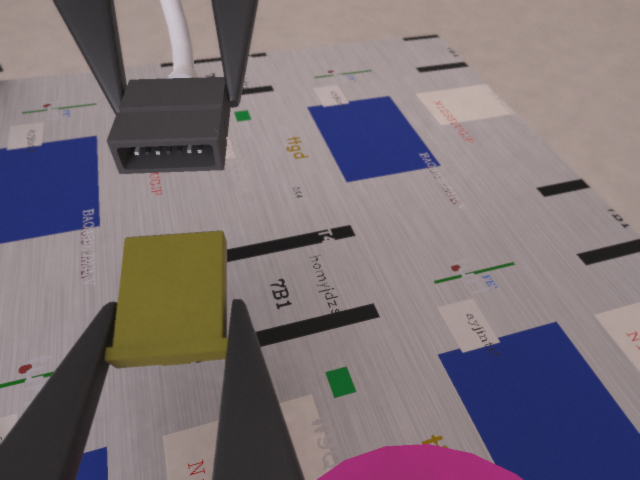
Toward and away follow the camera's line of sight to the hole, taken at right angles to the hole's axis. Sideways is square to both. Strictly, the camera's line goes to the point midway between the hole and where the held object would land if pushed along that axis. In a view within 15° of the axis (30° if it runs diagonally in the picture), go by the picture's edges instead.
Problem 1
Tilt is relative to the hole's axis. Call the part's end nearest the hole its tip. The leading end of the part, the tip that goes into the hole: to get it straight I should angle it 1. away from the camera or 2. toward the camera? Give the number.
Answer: 1
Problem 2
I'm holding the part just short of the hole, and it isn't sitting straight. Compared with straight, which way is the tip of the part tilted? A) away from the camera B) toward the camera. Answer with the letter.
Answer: B
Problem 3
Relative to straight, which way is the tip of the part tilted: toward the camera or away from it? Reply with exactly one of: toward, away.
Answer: toward
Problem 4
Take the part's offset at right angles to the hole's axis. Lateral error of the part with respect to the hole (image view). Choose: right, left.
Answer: Right
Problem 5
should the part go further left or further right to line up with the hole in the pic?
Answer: further left
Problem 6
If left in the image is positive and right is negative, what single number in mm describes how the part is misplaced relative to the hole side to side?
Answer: -4.5 mm
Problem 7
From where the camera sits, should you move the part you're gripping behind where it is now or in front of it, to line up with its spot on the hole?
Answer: In front
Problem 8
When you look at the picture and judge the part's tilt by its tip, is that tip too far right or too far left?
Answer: The tip is too far left.
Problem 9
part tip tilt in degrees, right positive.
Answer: -6.4
